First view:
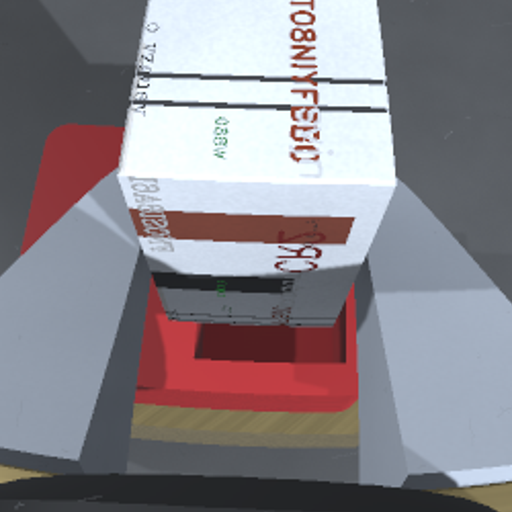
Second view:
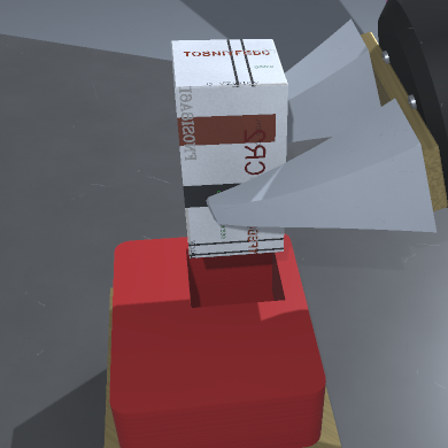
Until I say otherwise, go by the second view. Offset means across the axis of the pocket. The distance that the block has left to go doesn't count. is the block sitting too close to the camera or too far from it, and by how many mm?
too close to the camera, 5.3 mm
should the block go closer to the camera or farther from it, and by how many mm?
farther from the camera, 5.3 mm
